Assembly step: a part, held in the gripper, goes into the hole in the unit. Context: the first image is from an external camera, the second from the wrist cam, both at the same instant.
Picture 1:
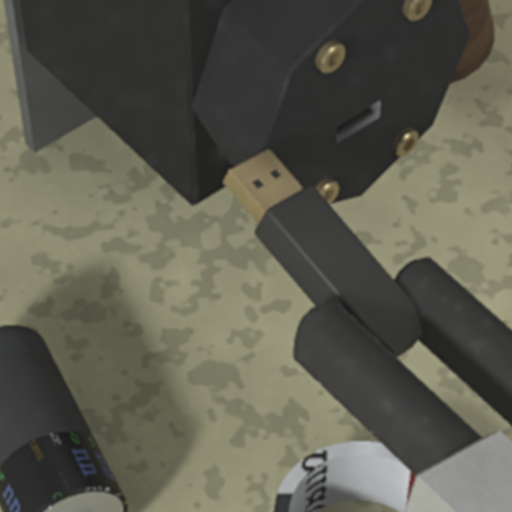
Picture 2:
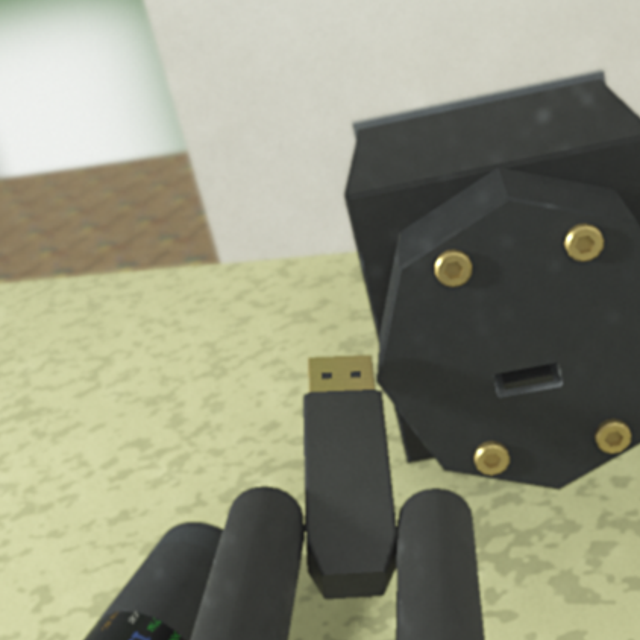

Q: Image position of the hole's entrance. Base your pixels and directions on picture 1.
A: (358, 121)
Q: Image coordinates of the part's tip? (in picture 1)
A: (245, 165)
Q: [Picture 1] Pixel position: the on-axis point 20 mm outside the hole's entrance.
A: (419, 174)
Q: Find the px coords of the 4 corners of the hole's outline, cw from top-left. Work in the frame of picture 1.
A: (337, 126), (380, 99), (379, 117), (336, 143)
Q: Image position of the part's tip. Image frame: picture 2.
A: (340, 364)
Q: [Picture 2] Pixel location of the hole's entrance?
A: (528, 380)
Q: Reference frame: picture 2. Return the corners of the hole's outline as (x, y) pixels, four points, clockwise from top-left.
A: (493, 374), (558, 362), (562, 386), (498, 398)
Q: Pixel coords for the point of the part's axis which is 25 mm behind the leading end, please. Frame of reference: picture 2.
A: (346, 460)
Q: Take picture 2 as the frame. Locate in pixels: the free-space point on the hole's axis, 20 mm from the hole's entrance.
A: (540, 429)
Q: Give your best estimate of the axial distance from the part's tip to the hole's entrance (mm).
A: 2.8
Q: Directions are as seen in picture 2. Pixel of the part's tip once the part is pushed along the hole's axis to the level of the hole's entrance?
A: (341, 358)
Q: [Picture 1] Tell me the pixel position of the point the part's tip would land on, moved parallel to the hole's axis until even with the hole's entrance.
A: (237, 157)
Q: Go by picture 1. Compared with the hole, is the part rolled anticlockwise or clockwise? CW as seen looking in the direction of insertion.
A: clockwise
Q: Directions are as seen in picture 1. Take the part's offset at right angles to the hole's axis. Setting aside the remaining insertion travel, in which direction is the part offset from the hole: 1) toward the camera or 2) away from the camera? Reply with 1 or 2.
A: 1
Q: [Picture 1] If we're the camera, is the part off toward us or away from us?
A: toward us
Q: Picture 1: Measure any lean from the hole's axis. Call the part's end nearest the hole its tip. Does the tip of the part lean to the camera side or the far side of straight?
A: It leans to the camera side, by 16°.
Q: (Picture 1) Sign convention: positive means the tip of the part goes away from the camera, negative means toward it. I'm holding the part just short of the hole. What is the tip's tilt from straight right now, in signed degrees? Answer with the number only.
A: -16
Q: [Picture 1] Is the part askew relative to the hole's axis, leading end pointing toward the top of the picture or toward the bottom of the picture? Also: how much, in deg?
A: 7° up
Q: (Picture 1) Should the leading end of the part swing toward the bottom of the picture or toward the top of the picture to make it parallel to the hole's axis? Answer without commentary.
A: down
